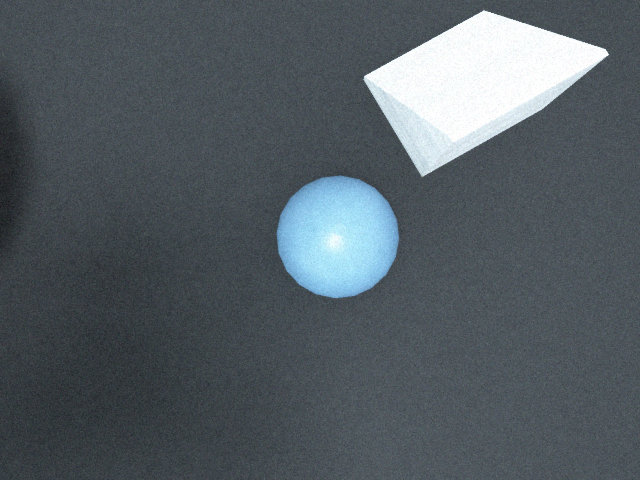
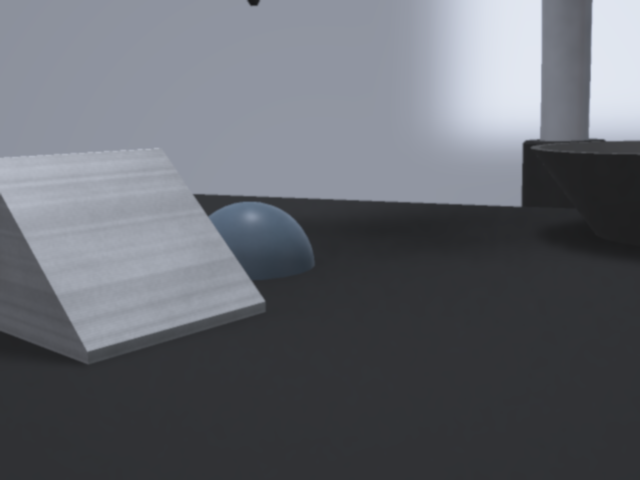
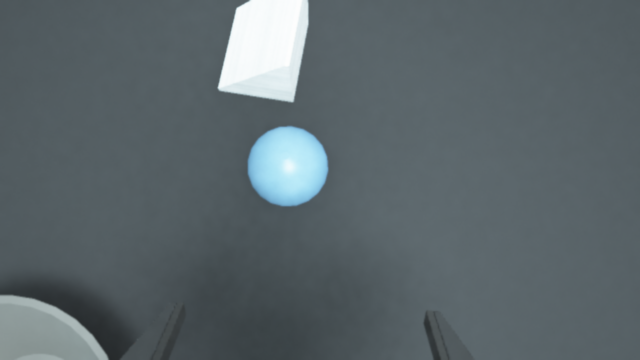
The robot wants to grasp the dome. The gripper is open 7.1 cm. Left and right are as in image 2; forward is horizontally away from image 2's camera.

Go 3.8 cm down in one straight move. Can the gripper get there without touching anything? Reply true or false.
true
